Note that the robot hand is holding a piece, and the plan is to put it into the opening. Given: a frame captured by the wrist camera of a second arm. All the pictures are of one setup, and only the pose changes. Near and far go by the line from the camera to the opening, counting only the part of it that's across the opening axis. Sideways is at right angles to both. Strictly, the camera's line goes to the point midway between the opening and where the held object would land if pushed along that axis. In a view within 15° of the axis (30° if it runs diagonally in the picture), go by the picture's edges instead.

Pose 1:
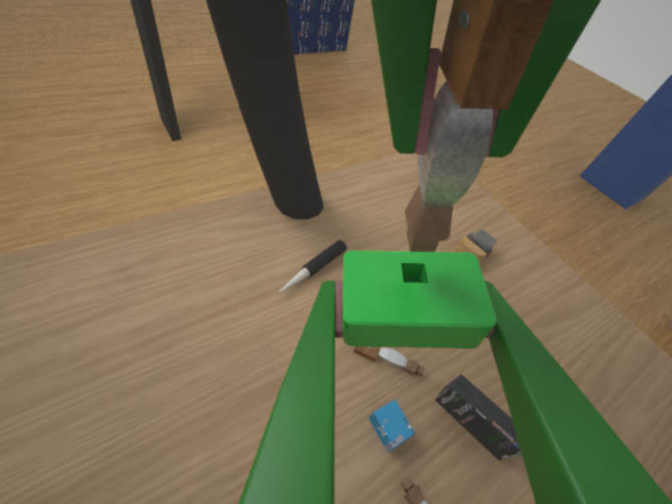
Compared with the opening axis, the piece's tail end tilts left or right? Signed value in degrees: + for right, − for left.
1
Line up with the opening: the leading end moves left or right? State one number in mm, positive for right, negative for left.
0.8
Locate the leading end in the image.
x=420, y=243
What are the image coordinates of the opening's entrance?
x=414, y=272
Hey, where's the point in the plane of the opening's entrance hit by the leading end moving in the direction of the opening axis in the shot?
x=413, y=268

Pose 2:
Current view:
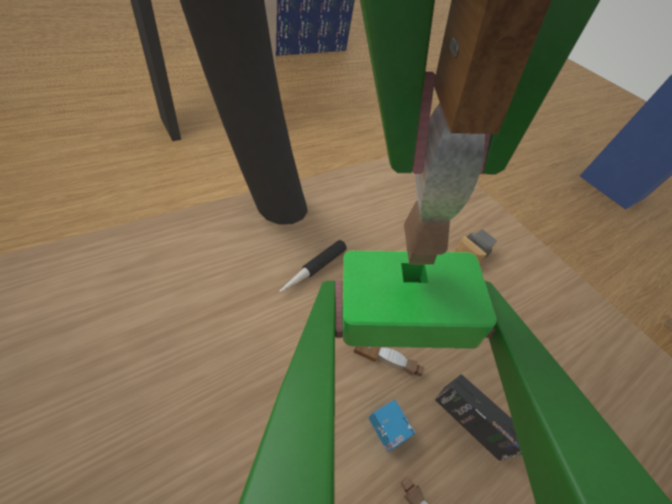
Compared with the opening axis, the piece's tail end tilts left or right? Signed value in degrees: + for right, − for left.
0
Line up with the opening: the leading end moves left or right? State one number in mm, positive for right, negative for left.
0.0
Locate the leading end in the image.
x=419, y=255
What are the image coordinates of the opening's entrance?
x=414, y=272
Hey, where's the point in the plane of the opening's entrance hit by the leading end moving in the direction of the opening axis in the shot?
x=414, y=272

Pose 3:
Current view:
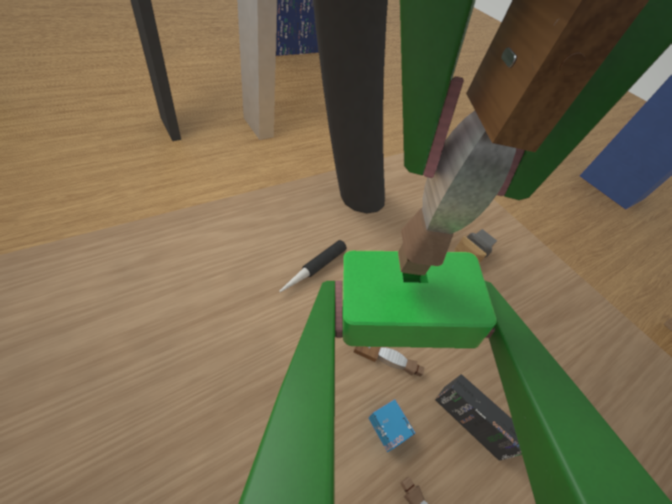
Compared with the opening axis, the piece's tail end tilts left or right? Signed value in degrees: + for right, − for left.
11
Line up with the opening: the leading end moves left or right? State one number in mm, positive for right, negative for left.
1.8
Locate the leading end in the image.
x=410, y=264
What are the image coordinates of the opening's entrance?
x=414, y=272
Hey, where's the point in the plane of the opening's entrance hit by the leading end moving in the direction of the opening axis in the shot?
x=406, y=280
